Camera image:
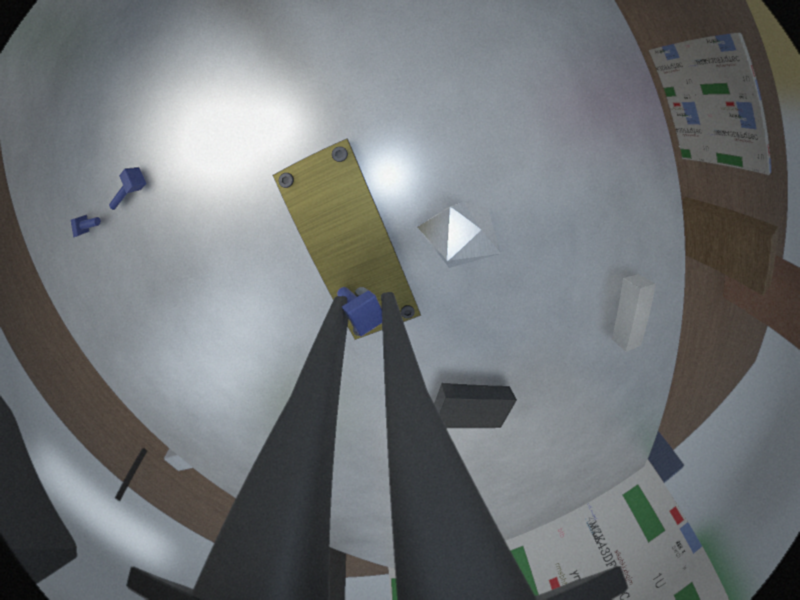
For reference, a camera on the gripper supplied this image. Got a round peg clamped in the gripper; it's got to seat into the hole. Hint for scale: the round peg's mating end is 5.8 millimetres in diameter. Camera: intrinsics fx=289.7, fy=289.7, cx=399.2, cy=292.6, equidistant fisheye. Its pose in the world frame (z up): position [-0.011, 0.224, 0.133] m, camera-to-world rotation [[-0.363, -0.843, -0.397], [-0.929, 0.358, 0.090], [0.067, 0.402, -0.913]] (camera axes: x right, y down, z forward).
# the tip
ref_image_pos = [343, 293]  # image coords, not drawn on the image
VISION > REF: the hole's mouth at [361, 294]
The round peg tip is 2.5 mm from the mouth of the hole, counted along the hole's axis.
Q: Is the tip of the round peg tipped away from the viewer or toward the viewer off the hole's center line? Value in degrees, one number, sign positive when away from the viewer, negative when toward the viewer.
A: 9

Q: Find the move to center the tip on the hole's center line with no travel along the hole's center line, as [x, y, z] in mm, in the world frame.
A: [-4.9, -7.2, 0.0]

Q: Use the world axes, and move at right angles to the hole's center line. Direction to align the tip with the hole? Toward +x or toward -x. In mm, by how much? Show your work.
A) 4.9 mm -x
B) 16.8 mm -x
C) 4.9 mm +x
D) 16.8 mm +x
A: Move to the right ≈ 8.7 mm, along [-0.58, -0.81, 0.00]
Move away from the viewer ≈ -0.2 mm, along [-0.81, 0.58, 0.00]
x: 8.7 × -0.58 + -0.2 × -0.81 = -4.9 mm
=> A

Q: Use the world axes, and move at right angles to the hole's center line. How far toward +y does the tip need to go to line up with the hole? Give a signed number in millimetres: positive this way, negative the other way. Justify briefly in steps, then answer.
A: Move to the right ≈ 8.7 mm, along [-0.58, -0.81, 0.00]
Move away from the viewer ≈ -0.2 mm, along [-0.81, 0.58, 0.00]
y: 8.7 × -0.81 + -0.2 × 0.58 = -7.2 mm
=> -7.2

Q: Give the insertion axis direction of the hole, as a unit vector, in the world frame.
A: [0.00, 0.00, -1.00]

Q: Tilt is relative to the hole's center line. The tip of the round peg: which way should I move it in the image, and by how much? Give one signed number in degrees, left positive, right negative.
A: -24°

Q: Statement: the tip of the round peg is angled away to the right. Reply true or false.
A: false

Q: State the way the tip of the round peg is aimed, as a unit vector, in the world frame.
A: [0.13, 0.42, -0.90]
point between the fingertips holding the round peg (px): [365, 303]
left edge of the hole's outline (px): [354, 292]
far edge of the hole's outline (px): [360, 300]
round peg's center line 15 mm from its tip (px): [354, 304]
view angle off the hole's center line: 24°
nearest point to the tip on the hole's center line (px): [361, 296]
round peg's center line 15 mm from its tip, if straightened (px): [339, 307]
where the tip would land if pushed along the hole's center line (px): [343, 290]
